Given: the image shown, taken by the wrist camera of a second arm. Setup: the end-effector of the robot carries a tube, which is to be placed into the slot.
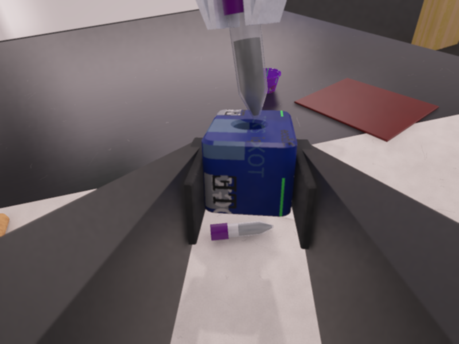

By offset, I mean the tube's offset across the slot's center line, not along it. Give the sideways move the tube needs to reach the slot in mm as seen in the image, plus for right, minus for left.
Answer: -2.2 mm
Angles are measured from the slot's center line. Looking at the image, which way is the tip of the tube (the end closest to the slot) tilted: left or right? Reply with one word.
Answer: right
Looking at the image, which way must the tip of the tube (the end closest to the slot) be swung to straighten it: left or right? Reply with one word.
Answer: left
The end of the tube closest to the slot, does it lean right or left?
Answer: It leans right.
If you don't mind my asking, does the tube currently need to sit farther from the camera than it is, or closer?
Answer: closer
